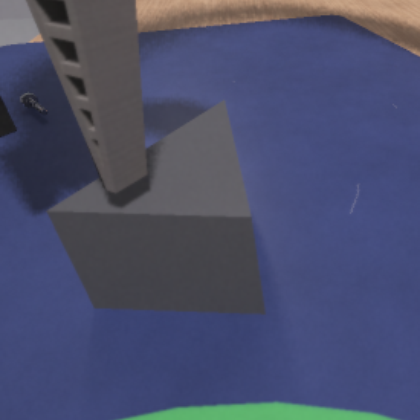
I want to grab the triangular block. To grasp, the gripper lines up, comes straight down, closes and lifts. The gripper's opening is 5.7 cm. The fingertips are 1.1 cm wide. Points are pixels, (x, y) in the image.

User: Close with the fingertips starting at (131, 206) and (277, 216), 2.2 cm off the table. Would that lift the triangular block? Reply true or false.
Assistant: true
